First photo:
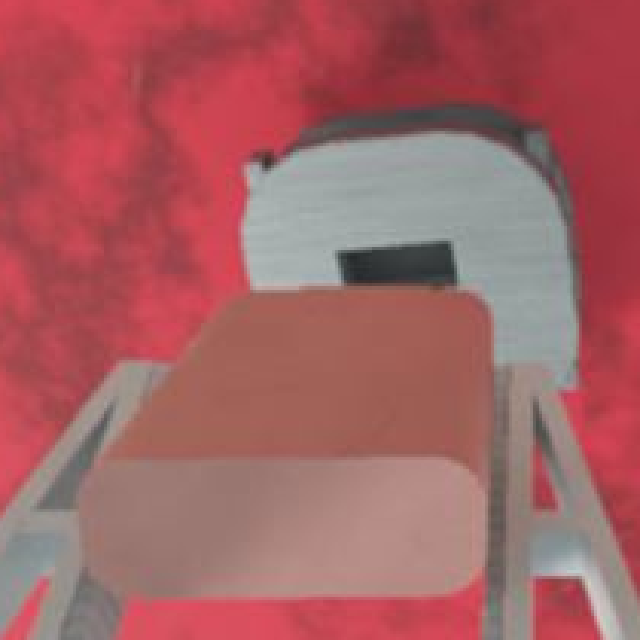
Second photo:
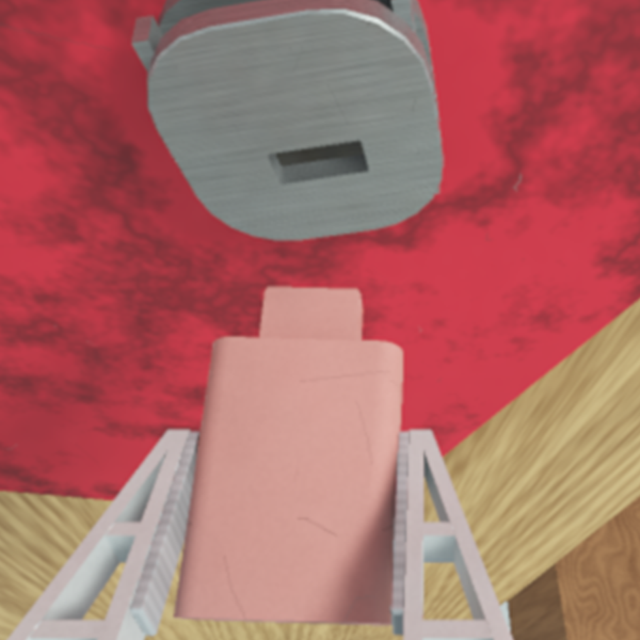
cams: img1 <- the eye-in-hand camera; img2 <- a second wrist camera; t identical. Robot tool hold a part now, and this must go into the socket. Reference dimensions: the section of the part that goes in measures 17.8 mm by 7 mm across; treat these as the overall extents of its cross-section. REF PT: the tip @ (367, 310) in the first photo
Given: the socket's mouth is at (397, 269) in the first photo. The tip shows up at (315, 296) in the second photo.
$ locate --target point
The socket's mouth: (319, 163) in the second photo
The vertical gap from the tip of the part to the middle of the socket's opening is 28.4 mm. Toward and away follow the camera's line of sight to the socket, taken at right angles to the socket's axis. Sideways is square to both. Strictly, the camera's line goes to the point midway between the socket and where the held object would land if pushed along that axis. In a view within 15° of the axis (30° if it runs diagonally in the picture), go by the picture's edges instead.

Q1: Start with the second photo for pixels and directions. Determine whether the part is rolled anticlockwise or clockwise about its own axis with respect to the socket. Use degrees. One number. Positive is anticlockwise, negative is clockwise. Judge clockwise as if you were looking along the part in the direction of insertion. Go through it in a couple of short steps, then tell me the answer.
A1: Across its tip, its midline runs from (271, 295) to (359, 297)
Matched to the socket, that would run from (273, 298) to (358, 294)
So it's rolled about 7° clockwise
=> -7
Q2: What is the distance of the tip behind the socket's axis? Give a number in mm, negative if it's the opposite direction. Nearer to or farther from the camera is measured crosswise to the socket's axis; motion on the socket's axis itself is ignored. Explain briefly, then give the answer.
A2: The second photo: tip at (315, 296), socket at (319, 163)
The first photo: tip at (367, 310), socket at (397, 269)
Let g be the gap along the axis, d the offset away from the second photo's camera, and s the offset to the right in the second photo
s ≈ -0.4 mm
In the second photo it looks 24.4 mm out along the axis: 0.69 g + 0.73 d = 24.4
In the first photo it looks 6.8 mm out along the axis: 0.45 g - 0.86 d + 0.25 s = 6.8
Solving: g = 28.2 mm, d = 6.7 mm
=> 6.7
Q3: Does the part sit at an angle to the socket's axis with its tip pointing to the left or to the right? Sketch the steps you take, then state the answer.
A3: Tip at (315, 296)
50 mm back along its center line: (290, 560)
If it were straight, that would be at (312, 551)
The difference has a component of 22.4 px to the left
At about 6.2 px/mm, that's 22.4 / 6.2 = 3.6 mm
Its back end leans asin(3.6 / 50) = 4° that way, so its tip points to the right
=> right
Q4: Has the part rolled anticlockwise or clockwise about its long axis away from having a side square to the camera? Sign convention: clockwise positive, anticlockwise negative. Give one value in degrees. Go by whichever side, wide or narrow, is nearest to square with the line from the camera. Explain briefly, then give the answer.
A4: Across its tip, its midline runs from (271, 295) to (359, 297)
Square to the camera, that would run from (270, 291) to (359, 301)
So it's rolled about 11° anticlockwise
=> -11
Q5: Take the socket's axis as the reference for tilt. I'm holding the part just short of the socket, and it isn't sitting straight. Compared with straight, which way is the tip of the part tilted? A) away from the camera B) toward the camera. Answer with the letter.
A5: B
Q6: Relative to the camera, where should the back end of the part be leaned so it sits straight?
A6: Toward the camera
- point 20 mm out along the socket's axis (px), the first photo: (372, 325)
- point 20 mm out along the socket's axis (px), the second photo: (318, 239)
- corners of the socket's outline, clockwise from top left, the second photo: (266, 154), (361, 140), (369, 171), (280, 184)
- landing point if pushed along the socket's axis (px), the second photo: (316, 187)
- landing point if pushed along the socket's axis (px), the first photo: (404, 231)
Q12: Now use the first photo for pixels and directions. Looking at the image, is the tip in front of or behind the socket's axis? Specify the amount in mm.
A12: 6.6 mm in front
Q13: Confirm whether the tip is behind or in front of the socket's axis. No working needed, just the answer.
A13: in front
